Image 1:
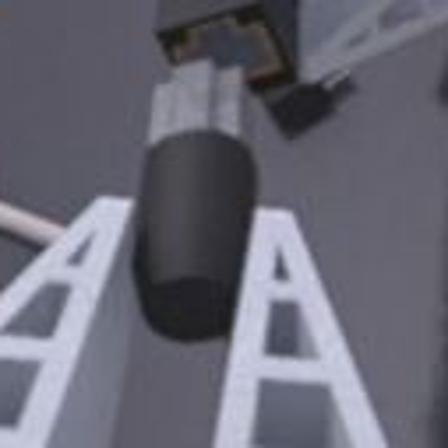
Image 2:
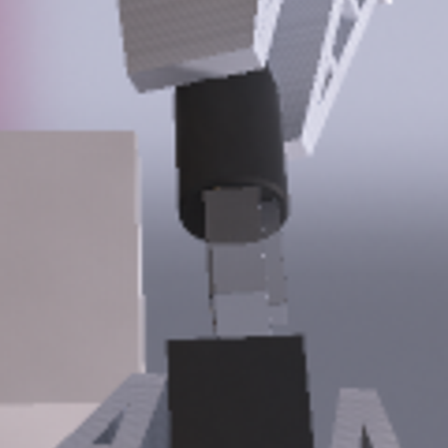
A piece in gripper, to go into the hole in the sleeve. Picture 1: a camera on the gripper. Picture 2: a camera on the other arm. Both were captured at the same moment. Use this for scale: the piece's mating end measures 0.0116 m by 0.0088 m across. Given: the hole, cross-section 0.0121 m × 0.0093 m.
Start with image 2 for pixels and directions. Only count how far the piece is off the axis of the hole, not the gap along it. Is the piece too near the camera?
No
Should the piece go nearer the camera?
Yes
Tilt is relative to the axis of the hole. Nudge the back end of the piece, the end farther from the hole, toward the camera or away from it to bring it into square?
Away from it
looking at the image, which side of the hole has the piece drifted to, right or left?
right
